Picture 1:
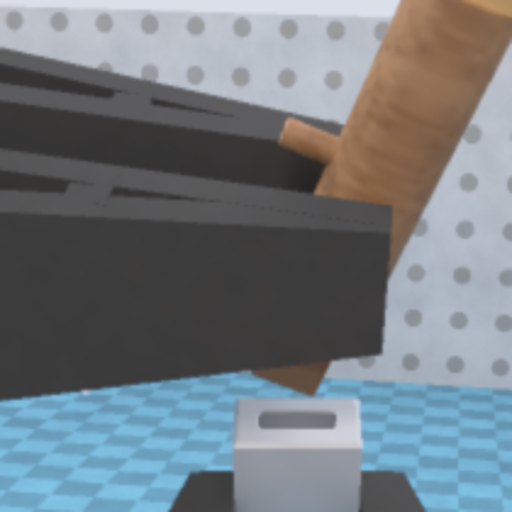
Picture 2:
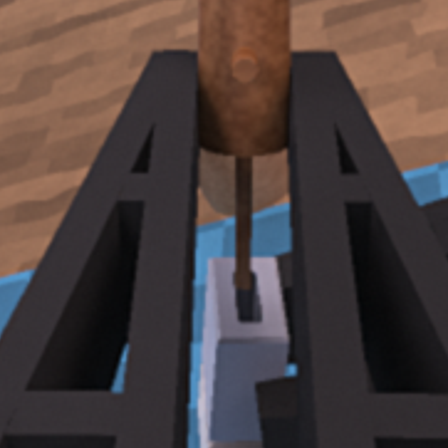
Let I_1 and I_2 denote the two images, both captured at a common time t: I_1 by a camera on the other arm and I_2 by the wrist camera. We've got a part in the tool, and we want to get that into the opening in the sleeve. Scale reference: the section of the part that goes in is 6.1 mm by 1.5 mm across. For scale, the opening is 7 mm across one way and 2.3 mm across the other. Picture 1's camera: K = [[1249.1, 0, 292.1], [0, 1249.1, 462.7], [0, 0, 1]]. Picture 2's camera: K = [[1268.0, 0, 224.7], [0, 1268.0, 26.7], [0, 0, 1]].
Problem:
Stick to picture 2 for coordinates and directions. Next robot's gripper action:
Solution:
Swing the part's back end 5° right and 21° to the near side, pivoting on its tip. Roll it 5° counterclockwise, as seen from its back end. Move the part 0.6 mm right and 1.4 mm to the far side. Then slide it straight in.
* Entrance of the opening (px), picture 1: [297, 420]
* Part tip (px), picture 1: [282, 381]
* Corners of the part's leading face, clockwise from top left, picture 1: [251, 364], [315, 388], [313, 398], [249, 374]
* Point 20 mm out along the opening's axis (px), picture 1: [297, 229]
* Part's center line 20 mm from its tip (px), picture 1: [373, 192]
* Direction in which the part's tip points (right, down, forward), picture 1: [-0.36, 0.71, 0.61]
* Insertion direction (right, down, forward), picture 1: [0.00, 0.74, 0.68]
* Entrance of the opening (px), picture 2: [247, 296]
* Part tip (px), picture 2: [243, 276]
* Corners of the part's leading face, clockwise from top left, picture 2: [235, 263], [250, 263], [251, 289], [235, 289]
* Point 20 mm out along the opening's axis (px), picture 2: [263, 131]
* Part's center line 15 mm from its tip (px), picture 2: [243, 123]
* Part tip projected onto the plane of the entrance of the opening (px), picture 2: [240, 305]
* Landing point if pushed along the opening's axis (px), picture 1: [282, 414]
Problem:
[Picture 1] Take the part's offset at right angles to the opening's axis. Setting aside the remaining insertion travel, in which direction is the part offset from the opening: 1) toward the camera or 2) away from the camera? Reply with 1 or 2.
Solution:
2
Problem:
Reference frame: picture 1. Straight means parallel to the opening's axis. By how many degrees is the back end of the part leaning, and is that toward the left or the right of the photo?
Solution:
21°, toward the right.
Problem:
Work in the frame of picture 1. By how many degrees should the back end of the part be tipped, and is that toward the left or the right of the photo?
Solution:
21°, toward the left.
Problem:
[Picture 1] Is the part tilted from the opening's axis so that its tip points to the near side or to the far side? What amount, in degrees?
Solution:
Near side, 2°
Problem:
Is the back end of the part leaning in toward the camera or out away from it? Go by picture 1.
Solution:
away
